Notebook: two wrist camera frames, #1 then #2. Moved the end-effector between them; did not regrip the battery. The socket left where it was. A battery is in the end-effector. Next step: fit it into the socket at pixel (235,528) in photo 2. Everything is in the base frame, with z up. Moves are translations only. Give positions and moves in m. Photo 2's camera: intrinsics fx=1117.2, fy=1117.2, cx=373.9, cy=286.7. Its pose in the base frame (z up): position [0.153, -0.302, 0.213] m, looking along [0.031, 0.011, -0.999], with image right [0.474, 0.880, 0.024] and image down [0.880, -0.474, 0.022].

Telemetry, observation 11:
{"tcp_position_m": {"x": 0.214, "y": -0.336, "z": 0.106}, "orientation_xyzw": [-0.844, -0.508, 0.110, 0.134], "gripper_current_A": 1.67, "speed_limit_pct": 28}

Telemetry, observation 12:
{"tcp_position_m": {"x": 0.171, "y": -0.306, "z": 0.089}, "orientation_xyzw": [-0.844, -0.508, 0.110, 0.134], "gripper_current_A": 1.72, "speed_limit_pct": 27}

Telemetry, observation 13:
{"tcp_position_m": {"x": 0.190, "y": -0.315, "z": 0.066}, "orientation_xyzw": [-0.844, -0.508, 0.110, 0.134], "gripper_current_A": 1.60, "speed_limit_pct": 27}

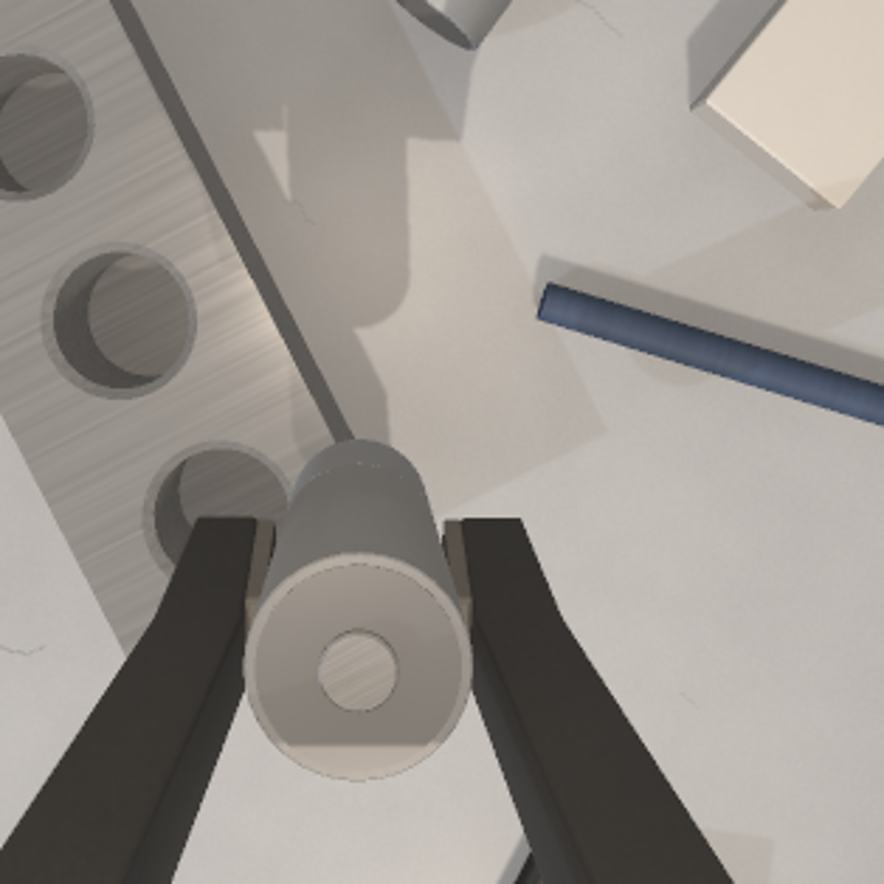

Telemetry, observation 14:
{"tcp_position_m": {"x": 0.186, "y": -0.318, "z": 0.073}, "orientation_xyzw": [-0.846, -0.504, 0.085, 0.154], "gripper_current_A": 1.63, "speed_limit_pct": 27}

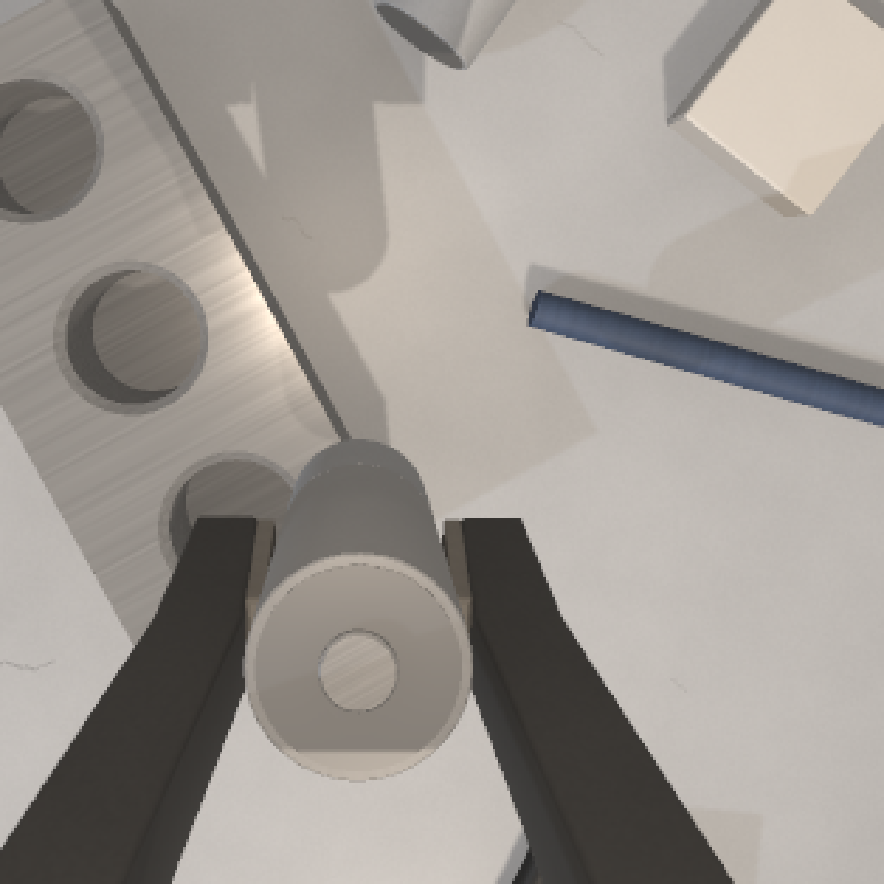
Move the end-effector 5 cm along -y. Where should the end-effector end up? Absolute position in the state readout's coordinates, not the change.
{"x": 0.186, "y": -0.368, "z": 0.073}

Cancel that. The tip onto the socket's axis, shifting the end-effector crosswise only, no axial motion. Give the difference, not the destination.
{"x": -0.003, "y": -0.022, "z": 0.000}
